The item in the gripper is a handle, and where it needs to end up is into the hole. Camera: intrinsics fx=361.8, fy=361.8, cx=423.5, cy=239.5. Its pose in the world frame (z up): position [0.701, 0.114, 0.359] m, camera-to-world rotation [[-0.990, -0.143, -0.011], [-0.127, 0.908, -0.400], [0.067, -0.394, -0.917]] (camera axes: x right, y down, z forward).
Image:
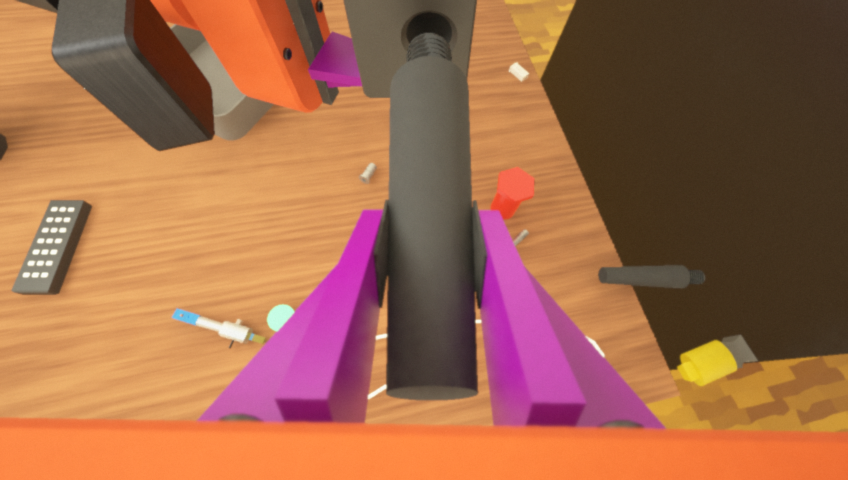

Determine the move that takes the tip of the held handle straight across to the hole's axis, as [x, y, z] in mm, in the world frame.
[0.0, 0.0, -0.1]
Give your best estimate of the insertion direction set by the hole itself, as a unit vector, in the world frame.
[0.12, -0.99, 0.02]
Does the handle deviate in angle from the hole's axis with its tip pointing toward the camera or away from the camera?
Away
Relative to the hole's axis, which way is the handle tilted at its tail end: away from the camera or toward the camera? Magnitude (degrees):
9° toward
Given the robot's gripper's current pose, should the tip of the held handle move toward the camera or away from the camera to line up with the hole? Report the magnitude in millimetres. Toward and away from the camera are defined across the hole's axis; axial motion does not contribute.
0 mm
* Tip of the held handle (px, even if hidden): x=428, y=54
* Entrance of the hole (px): x=429, y=37
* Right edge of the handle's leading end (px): x=449, y=54
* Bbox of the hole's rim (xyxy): [406, 16, 452, 57]
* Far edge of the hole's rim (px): x=429, y=57
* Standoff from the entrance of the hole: 8 mm
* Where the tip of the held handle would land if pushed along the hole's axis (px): x=429, y=37
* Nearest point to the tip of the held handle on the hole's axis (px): x=429, y=54
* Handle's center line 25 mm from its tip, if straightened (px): x=428, y=110
